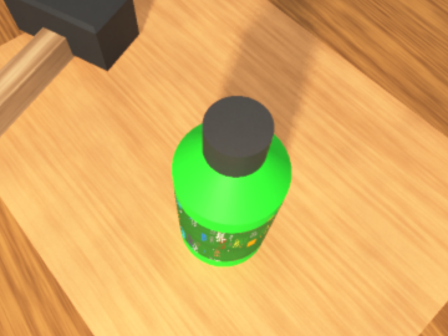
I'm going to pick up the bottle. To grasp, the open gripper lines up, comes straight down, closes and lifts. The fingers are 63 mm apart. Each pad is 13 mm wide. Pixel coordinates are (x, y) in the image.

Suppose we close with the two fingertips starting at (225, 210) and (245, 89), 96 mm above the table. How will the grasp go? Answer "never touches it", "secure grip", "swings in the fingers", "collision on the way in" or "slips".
secure grip
